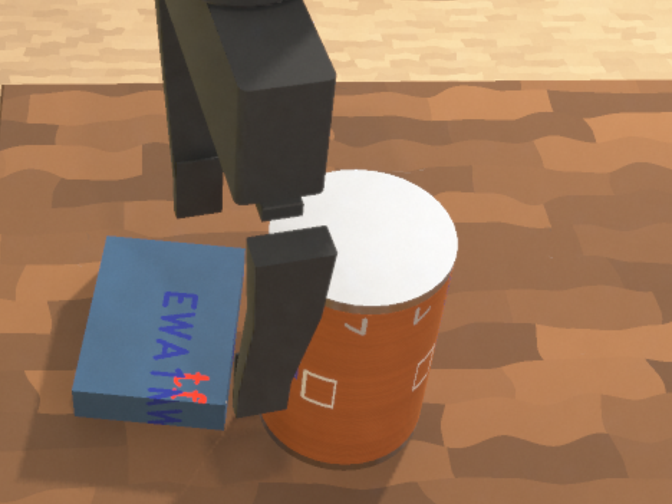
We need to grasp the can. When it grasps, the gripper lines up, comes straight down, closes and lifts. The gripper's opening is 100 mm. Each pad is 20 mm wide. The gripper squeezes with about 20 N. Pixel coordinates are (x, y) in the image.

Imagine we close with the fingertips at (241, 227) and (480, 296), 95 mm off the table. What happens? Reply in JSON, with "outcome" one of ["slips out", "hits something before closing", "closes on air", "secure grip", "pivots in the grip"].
{"outcome": "secure grip"}
